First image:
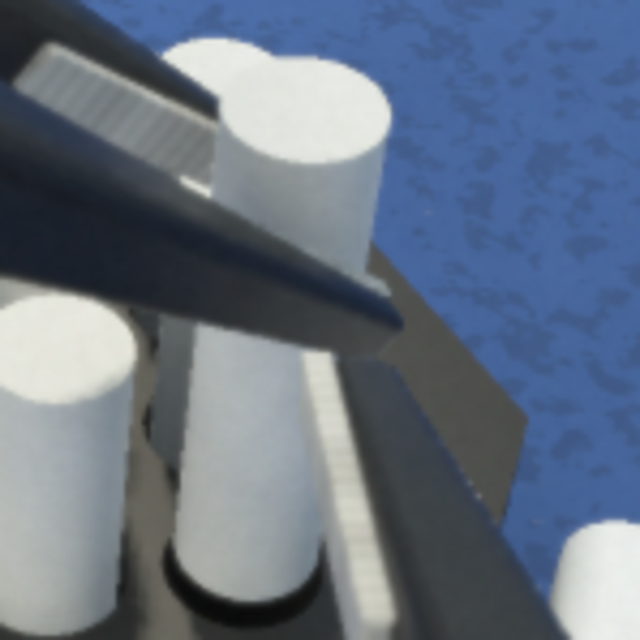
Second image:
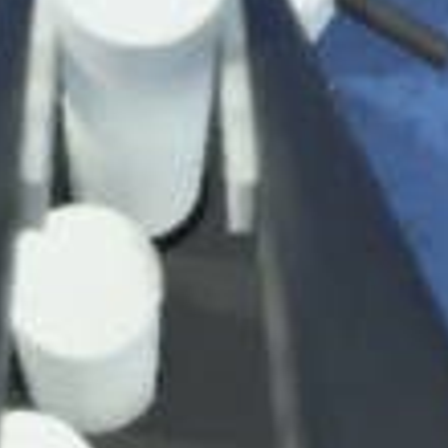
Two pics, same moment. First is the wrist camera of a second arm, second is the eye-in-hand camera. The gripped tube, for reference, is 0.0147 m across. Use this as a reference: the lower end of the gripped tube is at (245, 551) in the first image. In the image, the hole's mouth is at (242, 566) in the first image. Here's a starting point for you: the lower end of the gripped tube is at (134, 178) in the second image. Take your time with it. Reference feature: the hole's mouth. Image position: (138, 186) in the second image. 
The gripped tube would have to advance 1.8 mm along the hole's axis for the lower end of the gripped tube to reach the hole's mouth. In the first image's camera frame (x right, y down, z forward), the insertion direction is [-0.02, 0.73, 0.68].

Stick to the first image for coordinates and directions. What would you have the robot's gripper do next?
It's lined up and straight, so guide it straight in.
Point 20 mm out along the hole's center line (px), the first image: (260, 430)
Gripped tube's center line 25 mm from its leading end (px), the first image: (268, 378)
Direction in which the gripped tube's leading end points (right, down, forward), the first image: [-0.02, 0.72, 0.69]
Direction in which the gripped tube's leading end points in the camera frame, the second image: [-0.01, 0.42, 0.91]
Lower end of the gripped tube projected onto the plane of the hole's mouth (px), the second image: (134, 183)
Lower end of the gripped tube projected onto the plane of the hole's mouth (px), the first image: (243, 563)
